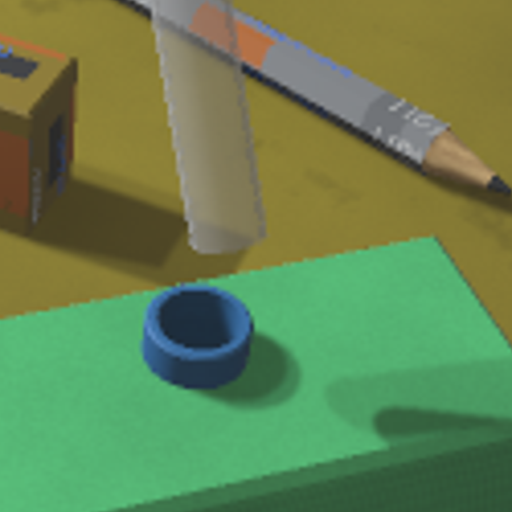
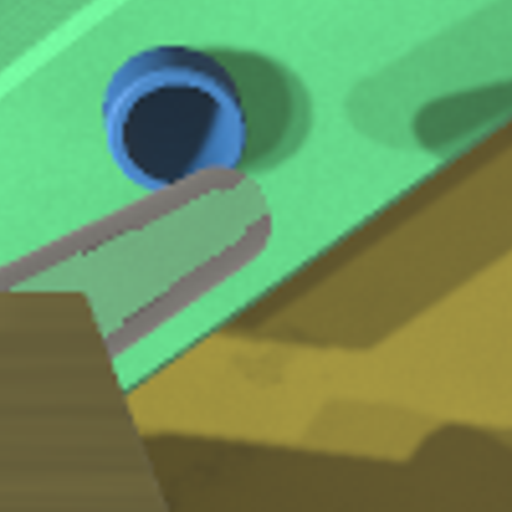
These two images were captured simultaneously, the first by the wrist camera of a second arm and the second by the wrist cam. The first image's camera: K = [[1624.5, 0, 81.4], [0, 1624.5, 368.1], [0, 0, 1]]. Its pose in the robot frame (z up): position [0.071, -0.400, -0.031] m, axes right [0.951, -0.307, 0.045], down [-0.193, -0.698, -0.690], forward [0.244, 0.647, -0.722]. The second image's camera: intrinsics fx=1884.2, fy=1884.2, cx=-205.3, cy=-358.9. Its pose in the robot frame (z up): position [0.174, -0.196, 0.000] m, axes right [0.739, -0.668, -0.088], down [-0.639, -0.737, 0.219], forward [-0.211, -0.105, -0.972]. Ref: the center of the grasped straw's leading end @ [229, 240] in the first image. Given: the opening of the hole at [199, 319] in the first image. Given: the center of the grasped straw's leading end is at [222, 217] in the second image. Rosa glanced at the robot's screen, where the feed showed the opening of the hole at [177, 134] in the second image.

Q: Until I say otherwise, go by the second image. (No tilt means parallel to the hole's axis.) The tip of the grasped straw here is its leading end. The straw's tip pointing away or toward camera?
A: away
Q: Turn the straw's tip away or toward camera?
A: toward
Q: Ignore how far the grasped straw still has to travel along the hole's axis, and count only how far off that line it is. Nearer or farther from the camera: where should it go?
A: nearer
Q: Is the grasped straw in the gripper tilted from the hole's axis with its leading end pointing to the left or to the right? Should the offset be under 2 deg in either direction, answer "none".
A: Right
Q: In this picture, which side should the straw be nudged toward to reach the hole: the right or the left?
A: It should be nudged toward the left.
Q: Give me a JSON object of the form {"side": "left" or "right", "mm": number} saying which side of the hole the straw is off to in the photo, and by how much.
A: {"side": "right", "mm": 2.2}
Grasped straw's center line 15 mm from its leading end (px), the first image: [208, 111]
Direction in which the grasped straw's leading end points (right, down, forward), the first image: [0.18, 0.92, 0.33]
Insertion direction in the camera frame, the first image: [-0.05, 0.69, 0.72]
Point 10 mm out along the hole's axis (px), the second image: [189, 187]
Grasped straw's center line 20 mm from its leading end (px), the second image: [156, 256]
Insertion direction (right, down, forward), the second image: [0.09, -0.22, 0.97]
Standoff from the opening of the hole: 14.0 mm
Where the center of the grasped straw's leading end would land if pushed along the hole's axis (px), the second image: [202, 140]
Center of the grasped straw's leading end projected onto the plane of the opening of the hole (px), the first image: [216, 328]
